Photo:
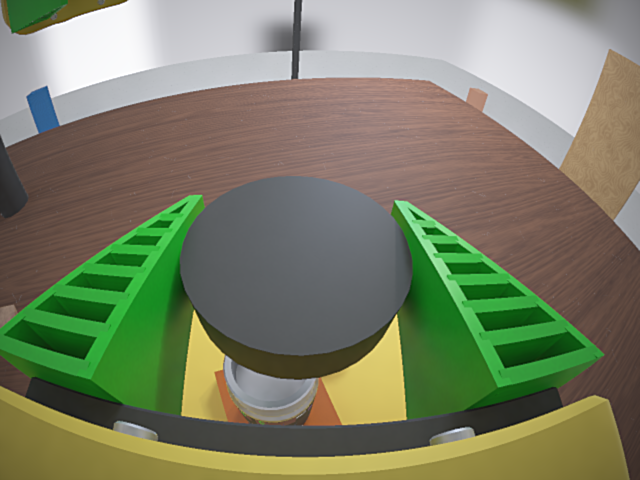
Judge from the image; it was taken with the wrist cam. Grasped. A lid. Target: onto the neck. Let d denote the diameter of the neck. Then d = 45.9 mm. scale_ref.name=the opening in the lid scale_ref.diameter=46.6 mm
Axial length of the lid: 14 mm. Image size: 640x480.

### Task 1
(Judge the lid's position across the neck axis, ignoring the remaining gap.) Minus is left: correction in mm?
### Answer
-10.1 mm
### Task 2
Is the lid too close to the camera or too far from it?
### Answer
Too close
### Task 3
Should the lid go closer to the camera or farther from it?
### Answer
Farther
